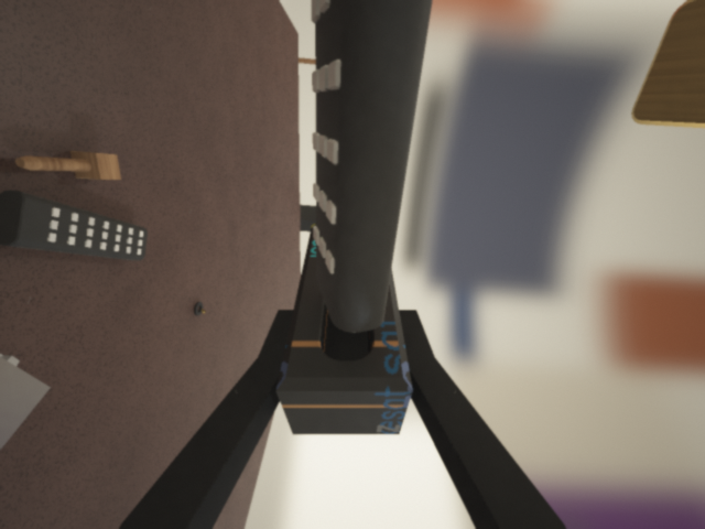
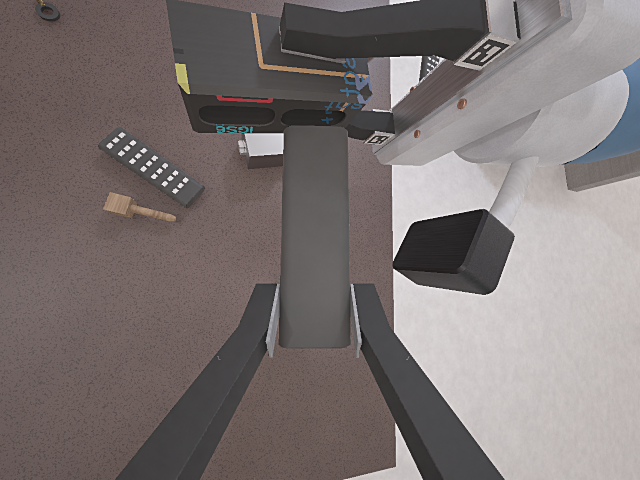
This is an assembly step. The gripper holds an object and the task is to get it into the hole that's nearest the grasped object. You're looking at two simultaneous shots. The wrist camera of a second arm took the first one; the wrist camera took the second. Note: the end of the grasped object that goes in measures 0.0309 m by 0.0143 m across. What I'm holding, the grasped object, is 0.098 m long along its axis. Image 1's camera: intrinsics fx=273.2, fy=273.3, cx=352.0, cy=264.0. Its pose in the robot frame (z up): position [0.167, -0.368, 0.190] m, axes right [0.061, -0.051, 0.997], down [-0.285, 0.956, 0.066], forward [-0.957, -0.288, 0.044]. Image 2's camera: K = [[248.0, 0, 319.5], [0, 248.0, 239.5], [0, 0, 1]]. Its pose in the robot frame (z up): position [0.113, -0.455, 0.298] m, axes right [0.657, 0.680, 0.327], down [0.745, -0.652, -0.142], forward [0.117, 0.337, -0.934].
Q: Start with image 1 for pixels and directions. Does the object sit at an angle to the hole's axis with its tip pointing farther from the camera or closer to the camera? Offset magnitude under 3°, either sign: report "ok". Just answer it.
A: Closer

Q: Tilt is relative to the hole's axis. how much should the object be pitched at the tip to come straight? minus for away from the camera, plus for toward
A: -10°

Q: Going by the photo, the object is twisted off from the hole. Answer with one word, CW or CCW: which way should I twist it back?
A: CW

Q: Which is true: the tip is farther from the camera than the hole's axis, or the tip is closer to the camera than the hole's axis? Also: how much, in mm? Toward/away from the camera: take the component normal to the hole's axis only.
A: 0.1 mm farther

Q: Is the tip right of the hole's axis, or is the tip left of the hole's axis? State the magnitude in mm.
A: 0.0 mm

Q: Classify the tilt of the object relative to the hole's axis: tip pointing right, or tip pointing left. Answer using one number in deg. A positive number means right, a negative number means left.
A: -4

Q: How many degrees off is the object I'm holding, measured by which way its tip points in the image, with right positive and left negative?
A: -4°
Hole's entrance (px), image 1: [347, 313]
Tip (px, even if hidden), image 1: [346, 297]
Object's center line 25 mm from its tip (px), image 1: [352, 216]
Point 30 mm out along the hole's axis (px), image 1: [345, 232]
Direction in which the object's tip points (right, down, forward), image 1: [-0.06, 0.87, 0.49]
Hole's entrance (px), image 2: [313, 119]
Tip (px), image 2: [315, 133]
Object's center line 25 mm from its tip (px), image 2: [315, 182]
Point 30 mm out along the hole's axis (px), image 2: [323, 179]
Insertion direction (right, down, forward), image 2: [-0.15, -0.99, 0.01]
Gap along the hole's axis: 7.2 mm
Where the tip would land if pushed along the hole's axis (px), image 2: [313, 119]
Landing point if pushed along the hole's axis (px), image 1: [347, 312]
